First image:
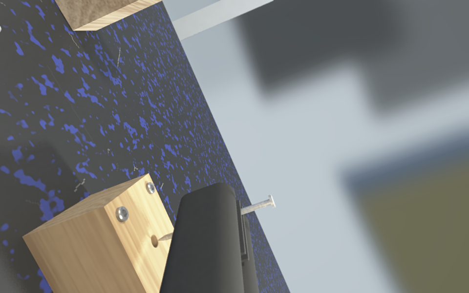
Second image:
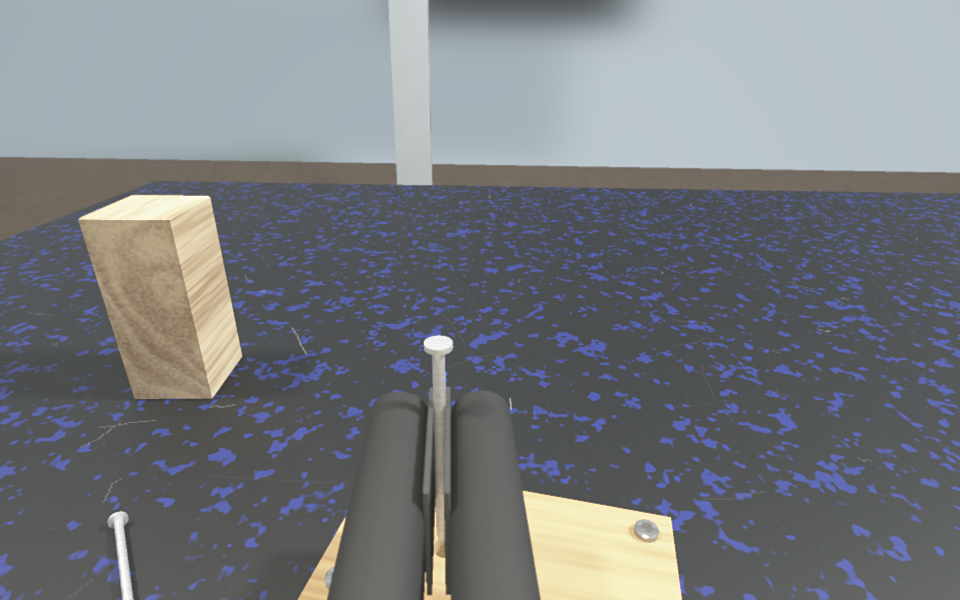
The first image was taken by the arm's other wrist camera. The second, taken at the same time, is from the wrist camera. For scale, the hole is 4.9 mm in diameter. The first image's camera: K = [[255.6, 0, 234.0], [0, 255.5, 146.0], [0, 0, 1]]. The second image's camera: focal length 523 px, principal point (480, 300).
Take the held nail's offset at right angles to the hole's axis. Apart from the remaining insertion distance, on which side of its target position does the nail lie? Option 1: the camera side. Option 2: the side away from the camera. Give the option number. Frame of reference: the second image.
1
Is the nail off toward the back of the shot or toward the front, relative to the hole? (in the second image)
Toward the front
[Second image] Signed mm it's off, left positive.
1 mm
